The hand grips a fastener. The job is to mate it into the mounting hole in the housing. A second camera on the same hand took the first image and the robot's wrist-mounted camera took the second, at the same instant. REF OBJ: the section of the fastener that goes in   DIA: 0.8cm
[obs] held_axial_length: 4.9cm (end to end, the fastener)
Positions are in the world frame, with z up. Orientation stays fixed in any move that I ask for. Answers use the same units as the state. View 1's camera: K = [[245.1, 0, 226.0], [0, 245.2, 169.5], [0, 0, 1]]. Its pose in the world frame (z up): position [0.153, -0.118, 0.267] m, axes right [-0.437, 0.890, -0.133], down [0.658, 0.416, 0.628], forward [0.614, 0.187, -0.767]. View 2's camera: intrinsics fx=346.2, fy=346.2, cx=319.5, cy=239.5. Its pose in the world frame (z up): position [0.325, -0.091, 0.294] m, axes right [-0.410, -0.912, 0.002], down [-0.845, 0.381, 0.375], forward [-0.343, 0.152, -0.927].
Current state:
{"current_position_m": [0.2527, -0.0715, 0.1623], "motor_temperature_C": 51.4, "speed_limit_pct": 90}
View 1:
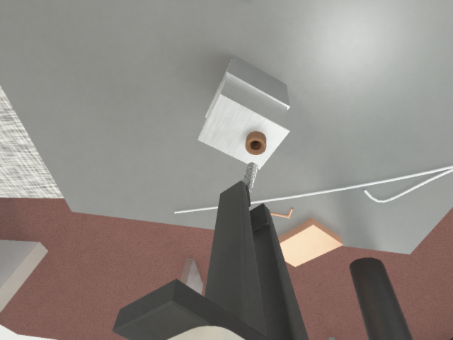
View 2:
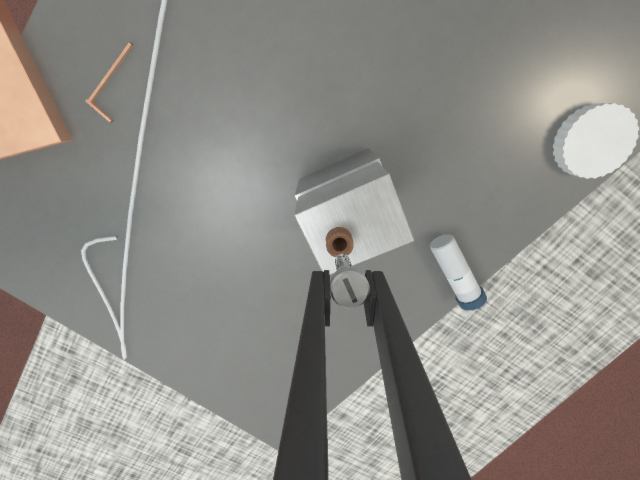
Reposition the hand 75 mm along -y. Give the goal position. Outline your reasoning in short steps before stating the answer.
Now at [0.2527, -0.0715, 0.1623]
Move by [0.0000, -0.0750, 0.0000]
x: 0.2527 + 0.0000 = 0.2527
y: -0.0715 - 0.0750 = -0.1465
z: 0.1623 + 0.0000 = 0.1623
Answer: [0.2527, -0.1465, 0.1623]
